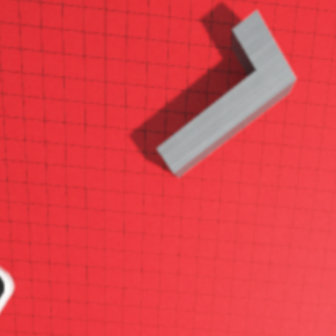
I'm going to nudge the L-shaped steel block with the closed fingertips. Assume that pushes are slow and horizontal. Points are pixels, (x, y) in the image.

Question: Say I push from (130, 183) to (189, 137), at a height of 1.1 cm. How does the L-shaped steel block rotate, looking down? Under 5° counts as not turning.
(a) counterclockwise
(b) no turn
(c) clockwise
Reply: b
